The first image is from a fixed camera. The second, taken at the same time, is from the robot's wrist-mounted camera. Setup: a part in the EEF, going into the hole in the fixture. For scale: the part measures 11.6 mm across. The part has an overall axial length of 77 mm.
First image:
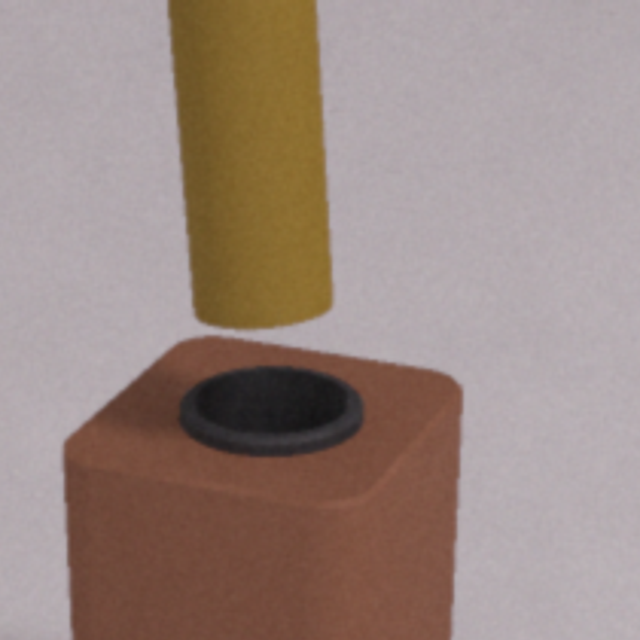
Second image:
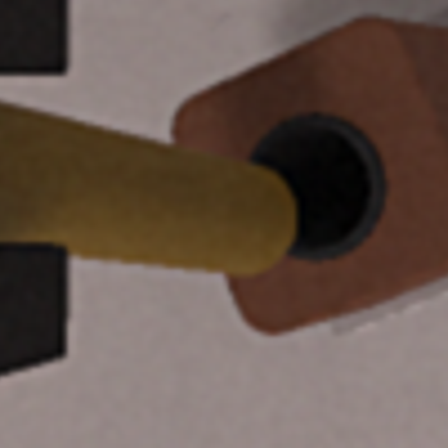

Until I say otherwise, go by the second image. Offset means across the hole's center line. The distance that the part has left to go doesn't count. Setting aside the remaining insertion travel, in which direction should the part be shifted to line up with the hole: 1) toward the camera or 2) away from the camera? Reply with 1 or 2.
1

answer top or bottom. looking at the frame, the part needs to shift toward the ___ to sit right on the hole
top

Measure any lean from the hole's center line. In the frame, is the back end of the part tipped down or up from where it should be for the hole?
up

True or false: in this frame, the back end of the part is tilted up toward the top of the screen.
True
